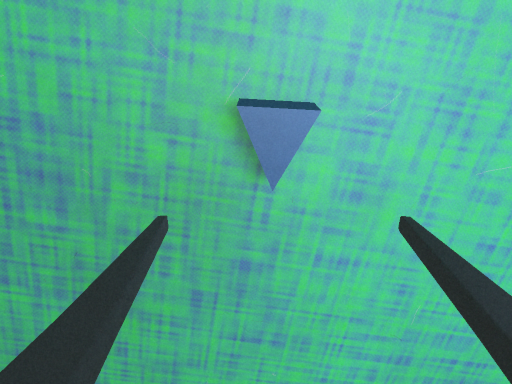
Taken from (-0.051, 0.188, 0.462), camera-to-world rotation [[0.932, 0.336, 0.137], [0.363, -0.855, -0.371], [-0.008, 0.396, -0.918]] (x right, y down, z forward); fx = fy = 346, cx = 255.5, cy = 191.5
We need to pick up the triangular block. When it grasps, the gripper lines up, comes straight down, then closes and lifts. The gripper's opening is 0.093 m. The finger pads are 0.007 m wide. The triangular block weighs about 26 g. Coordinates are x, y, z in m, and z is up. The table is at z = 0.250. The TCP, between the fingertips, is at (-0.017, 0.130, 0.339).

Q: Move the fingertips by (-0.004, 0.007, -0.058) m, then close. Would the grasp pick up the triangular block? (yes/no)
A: no
